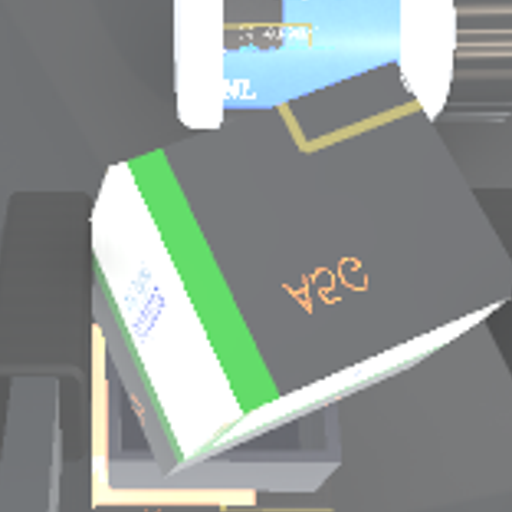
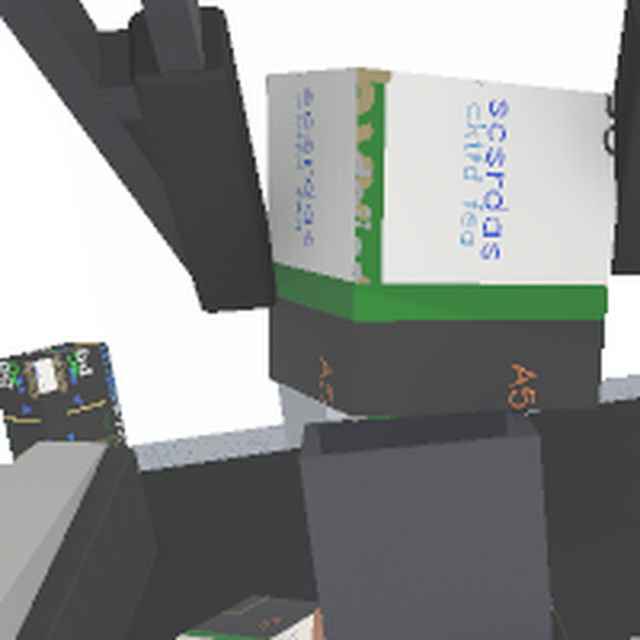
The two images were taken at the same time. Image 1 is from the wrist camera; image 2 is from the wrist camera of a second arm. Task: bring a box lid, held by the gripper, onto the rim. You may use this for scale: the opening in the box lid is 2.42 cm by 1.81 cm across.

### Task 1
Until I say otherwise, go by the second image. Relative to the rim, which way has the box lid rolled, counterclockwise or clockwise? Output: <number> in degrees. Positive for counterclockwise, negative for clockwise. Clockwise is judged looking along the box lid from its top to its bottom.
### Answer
24
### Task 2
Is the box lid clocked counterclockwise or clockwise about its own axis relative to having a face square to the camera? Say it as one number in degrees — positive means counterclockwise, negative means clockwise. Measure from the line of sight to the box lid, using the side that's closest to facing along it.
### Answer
28
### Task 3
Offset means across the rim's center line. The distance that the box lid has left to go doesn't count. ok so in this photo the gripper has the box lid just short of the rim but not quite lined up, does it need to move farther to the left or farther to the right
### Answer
farther to the left
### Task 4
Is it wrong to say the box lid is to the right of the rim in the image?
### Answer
No
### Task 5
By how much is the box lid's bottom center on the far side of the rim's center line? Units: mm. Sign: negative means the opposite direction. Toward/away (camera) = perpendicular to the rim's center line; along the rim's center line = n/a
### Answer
5.0
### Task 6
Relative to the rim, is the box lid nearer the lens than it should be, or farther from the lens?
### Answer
Farther
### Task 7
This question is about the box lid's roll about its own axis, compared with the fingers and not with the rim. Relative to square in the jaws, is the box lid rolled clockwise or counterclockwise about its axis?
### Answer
Counterclockwise
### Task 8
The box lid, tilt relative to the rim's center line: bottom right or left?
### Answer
Left
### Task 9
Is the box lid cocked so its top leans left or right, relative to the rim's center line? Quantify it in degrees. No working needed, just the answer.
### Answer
Right, 8°
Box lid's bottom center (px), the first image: [239, 318]
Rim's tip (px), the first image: [219, 372]
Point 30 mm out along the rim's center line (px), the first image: [241, 295]
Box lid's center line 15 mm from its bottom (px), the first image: [274, 278]
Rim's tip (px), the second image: [415, 429]
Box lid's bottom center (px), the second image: [431, 395]
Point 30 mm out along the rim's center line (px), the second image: [383, 111]
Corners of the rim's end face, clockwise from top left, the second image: [304, 423], [517, 402], [539, 435], [299, 459]
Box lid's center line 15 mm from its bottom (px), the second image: [437, 246]
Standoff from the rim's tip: 2.4 mm
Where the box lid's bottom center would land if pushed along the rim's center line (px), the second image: [433, 417]
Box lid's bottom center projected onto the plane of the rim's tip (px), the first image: [238, 324]
